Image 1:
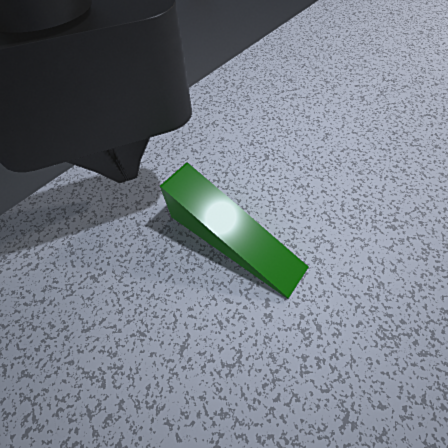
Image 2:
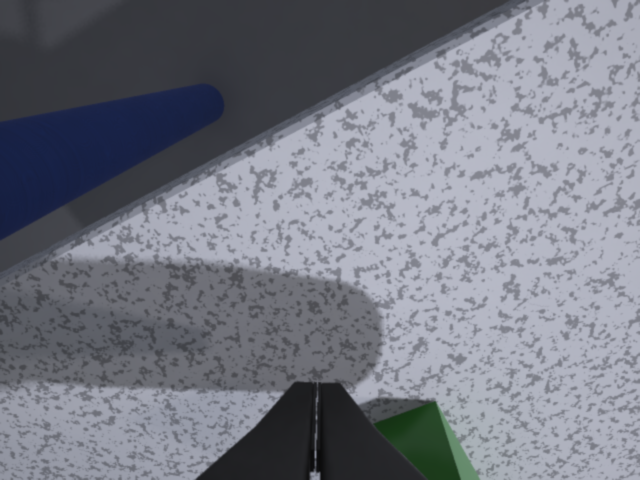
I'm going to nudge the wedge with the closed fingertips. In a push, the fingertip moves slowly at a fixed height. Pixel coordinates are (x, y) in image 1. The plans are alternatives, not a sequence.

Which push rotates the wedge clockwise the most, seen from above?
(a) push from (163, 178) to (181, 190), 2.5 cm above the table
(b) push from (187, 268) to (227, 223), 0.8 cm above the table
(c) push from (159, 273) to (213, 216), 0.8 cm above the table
(c)

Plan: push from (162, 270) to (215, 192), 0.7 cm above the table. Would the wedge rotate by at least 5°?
Yes

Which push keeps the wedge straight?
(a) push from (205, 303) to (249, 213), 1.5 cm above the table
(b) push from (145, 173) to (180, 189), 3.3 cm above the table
(b)

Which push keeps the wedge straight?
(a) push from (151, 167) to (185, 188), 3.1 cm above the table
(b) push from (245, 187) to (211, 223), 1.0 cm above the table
(a)
